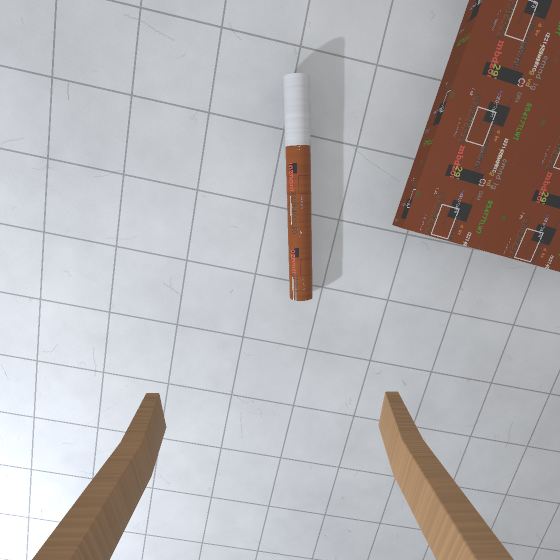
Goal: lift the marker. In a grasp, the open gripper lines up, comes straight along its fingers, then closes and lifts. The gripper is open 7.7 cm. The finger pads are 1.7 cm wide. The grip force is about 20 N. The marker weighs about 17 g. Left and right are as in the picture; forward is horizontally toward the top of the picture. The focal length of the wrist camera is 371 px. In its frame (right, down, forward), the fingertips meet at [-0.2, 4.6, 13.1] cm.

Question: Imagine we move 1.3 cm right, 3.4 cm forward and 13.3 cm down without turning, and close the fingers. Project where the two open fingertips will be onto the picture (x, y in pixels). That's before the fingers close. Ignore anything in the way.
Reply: [235, 250] and [348, 250]

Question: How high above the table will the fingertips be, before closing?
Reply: 0.8 cm

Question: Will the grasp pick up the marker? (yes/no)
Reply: yes

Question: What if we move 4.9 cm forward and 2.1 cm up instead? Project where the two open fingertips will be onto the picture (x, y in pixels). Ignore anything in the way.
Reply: [125, 294] and [416, 294]

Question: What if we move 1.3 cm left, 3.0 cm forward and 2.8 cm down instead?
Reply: [144, 305] and [334, 305]

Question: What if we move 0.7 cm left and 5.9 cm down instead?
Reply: [182, 342] and [334, 341]

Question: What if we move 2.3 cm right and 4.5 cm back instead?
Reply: [231, 514] and [431, 511]

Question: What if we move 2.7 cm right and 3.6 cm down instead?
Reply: [247, 363] and [419, 362]

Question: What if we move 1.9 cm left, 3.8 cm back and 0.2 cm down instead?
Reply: [122, 496] and [324, 494]
